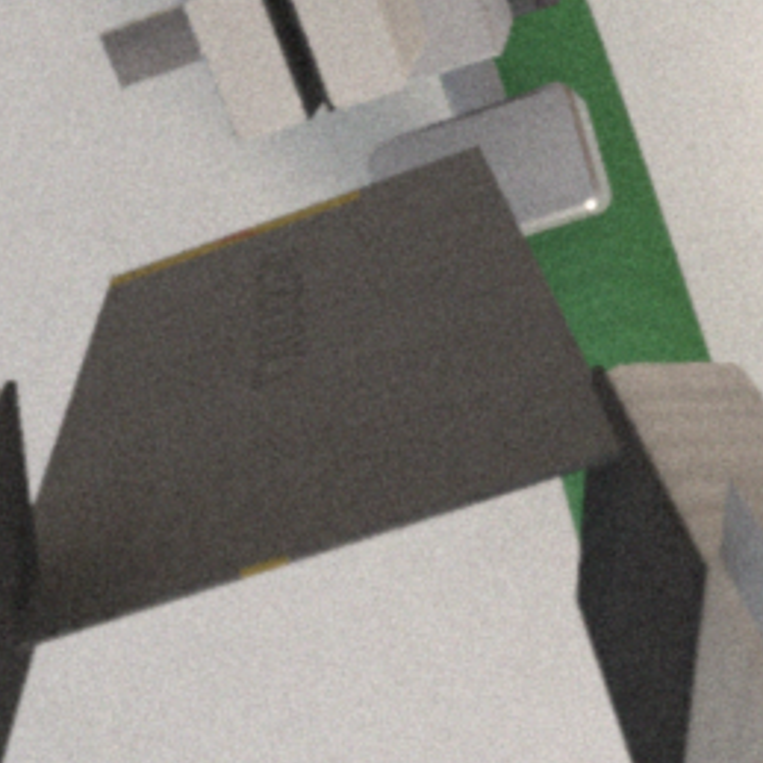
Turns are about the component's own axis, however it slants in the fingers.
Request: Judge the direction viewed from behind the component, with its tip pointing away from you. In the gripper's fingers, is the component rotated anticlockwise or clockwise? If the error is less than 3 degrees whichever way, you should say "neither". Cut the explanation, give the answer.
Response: Anticlockwise

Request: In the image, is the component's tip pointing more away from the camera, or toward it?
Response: Away
